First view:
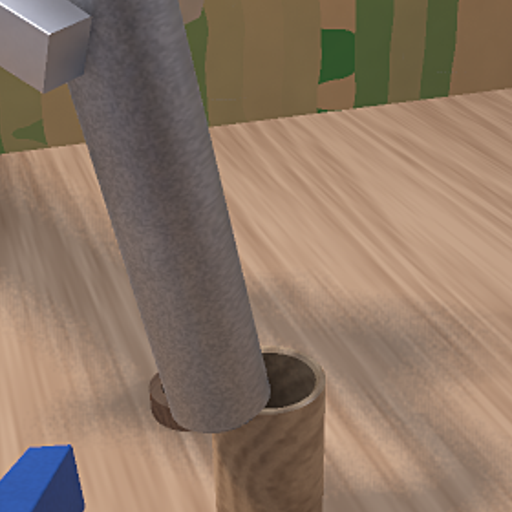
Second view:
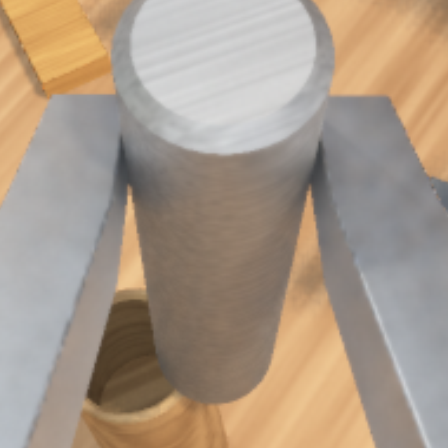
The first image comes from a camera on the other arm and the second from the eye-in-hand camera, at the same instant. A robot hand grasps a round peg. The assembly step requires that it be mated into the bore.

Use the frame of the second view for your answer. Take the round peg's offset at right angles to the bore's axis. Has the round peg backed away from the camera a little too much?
No

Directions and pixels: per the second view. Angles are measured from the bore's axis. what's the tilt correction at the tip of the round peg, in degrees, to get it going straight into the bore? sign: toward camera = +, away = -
+9°

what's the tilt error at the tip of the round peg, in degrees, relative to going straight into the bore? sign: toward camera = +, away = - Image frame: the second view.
-9°

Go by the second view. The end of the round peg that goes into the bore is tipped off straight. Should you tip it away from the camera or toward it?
toward

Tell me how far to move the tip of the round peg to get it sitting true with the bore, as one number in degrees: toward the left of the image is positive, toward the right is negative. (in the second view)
-3°

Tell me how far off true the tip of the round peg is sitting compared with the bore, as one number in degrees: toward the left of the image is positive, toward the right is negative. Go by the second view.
3°

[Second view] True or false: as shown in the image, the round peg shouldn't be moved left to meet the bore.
False

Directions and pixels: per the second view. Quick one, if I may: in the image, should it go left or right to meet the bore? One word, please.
left
